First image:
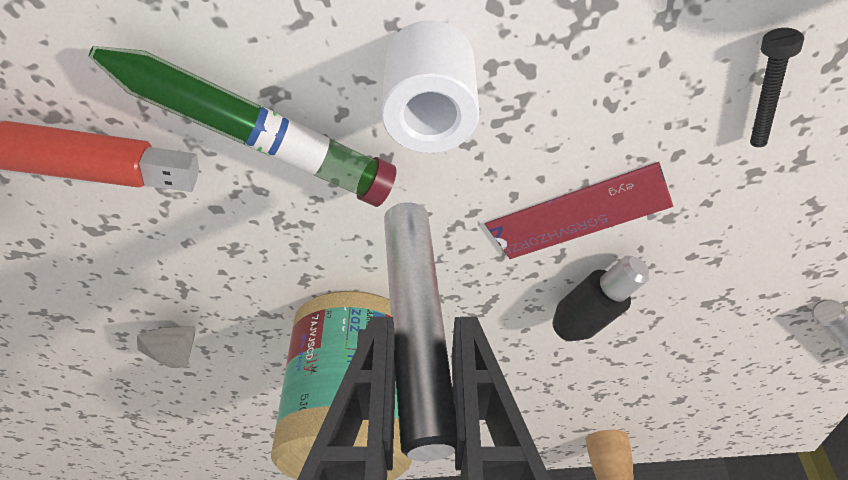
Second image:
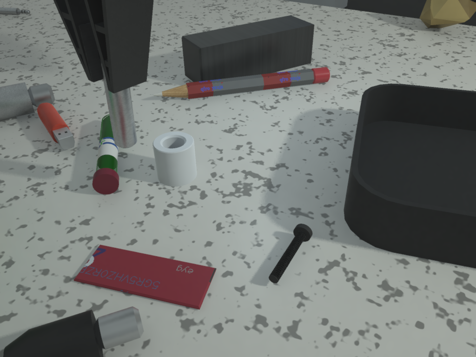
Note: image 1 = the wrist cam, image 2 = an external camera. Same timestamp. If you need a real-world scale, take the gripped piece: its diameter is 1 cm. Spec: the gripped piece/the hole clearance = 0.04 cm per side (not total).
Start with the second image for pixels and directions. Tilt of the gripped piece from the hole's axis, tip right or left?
Left
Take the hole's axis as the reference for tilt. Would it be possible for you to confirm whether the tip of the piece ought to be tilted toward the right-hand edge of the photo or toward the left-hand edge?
It ought to be tilted toward the right-hand edge.
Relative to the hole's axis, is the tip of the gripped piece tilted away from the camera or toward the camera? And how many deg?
5° away
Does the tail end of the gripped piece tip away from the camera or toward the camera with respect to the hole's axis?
Toward
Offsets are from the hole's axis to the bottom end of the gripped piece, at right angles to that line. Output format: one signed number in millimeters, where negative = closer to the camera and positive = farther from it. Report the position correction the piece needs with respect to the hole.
6.8
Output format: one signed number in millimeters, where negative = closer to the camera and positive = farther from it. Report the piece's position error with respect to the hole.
-6.8
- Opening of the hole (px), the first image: [430, 117]
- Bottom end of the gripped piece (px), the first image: [405, 214]
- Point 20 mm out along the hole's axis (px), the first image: [431, 186]
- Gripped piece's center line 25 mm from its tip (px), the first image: [415, 308]
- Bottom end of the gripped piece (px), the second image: [126, 142]
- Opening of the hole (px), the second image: [173, 141]
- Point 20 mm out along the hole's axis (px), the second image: [168, 103]
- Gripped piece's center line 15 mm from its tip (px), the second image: [121, 114]
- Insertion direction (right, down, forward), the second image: [0.02, 0.81, 0.59]
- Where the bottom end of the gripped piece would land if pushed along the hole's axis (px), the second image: [128, 155]
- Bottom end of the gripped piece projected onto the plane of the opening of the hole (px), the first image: [406, 193]
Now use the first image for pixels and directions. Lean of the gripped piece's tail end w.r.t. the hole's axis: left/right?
Right
